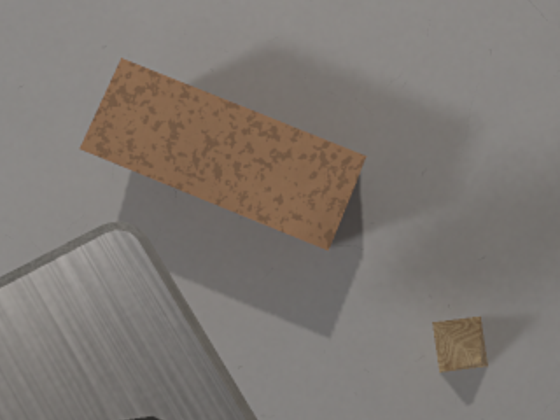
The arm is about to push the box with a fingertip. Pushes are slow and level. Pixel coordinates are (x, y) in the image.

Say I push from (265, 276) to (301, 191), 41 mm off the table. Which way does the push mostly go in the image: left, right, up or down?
up

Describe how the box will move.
It slides, and turns counterclockwise by about 35° (seen from above).
